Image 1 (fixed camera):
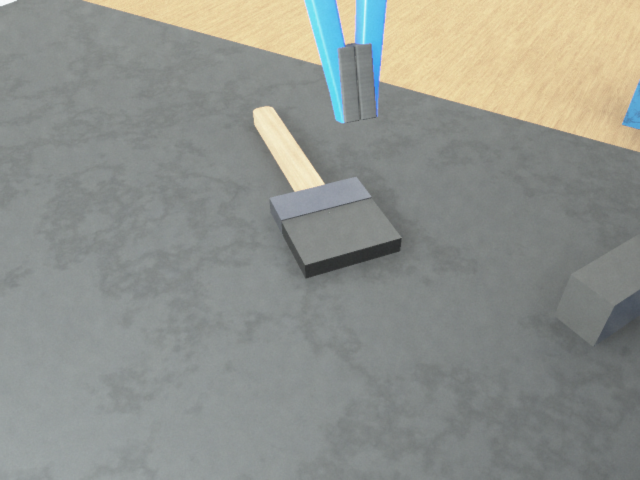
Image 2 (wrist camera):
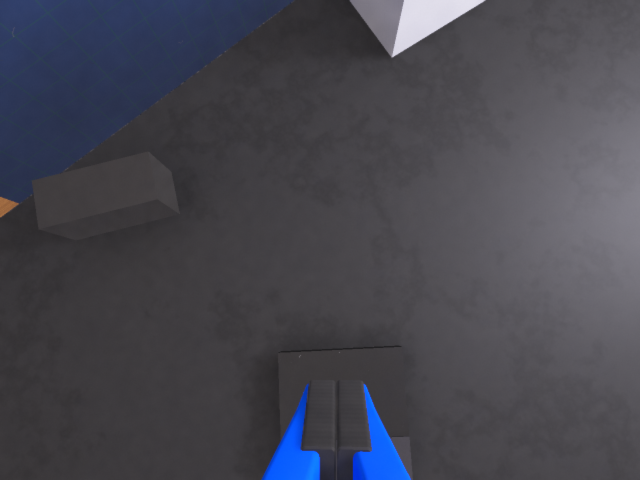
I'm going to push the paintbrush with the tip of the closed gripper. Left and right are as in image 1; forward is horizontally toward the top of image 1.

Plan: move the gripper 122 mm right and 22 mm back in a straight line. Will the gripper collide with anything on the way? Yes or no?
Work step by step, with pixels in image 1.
Path of the gripper's tip: [356, 118] to [599, 138]
Height above the table: 100 mm to 100 mm
Nothing is in the way.
Answer: No
